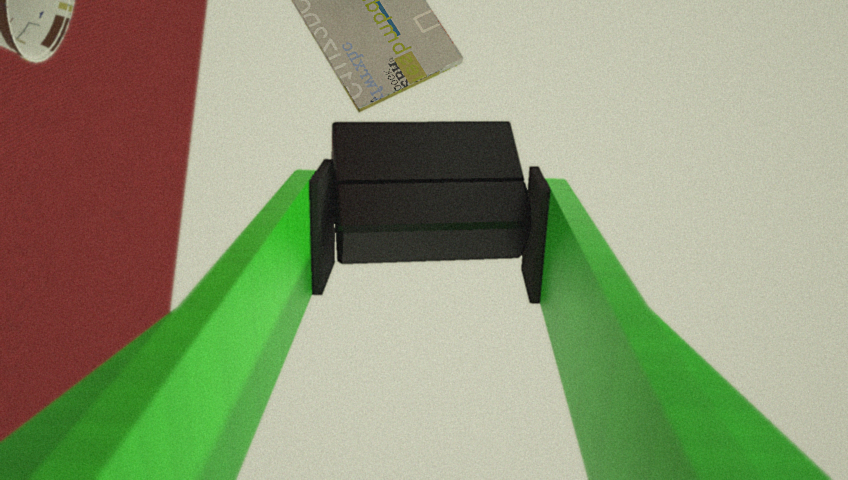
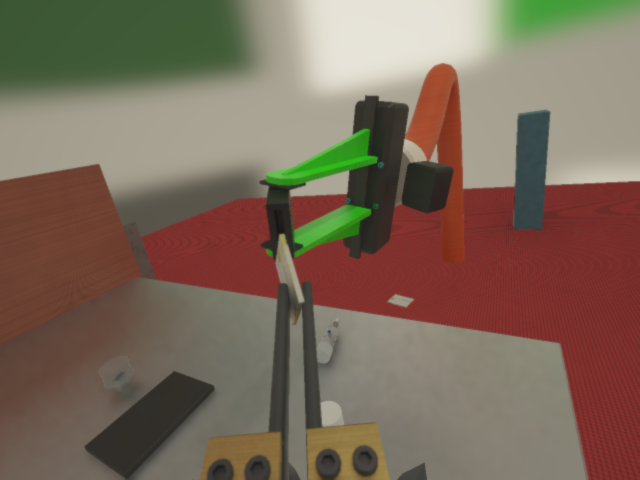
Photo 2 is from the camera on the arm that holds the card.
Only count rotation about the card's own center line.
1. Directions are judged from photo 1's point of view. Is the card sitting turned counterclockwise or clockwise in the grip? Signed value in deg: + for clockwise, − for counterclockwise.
-11
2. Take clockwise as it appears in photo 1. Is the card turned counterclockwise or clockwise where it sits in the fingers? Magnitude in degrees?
11° counterclockwise
